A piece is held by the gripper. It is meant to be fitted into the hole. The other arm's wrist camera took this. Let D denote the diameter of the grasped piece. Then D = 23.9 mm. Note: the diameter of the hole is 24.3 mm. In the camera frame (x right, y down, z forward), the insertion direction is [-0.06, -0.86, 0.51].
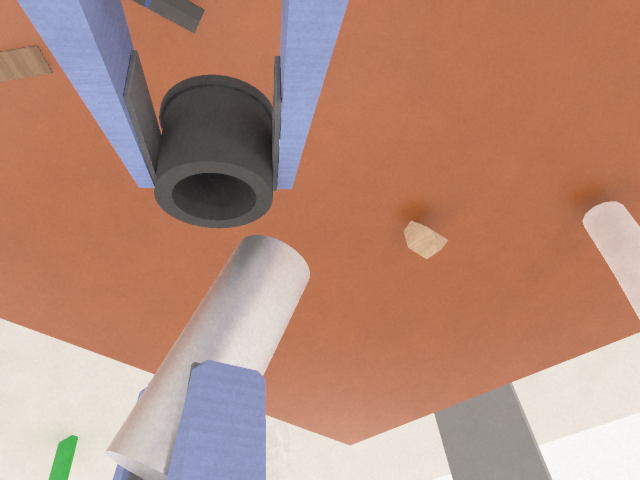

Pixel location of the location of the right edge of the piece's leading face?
(309, 277)

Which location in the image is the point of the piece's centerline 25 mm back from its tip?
(235, 331)

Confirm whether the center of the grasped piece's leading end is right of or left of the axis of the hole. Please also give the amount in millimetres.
17.6 mm right

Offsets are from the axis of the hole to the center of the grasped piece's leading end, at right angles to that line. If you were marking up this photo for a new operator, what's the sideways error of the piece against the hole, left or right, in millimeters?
Right, 17.6 mm

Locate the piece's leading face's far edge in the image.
(269, 283)

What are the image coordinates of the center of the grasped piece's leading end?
(273, 262)

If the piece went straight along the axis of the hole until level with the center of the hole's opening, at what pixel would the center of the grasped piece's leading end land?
(272, 220)

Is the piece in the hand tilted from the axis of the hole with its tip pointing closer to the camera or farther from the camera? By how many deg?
8° farther

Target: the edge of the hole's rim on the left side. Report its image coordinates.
(172, 197)

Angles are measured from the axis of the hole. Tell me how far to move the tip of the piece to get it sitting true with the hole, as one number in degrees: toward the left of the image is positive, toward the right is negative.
26°

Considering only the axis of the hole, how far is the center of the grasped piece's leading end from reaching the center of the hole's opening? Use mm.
15.1 mm

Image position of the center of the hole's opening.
(214, 198)

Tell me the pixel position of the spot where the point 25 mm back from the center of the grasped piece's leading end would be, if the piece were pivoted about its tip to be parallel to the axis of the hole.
(275, 343)

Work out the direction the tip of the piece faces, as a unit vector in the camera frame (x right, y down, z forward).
[0.36, -0.70, 0.62]

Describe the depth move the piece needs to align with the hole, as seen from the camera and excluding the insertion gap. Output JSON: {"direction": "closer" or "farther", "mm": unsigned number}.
{"direction": "closer", "mm": 11.8}

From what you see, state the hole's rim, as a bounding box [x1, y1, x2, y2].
[171, 173, 256, 220]
